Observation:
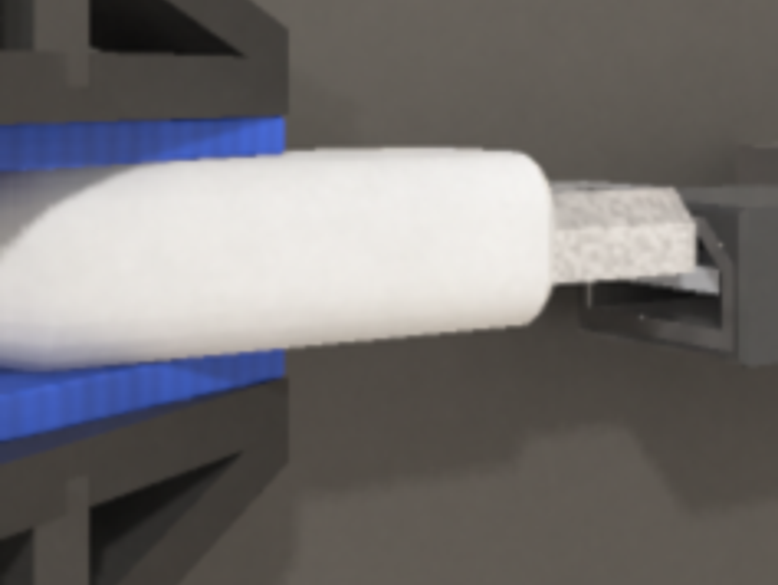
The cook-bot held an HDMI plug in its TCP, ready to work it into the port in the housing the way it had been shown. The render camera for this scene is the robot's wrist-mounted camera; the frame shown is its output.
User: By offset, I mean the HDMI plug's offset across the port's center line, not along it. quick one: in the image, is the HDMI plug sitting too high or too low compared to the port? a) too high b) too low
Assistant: a
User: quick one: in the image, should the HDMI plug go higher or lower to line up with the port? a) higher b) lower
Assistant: b
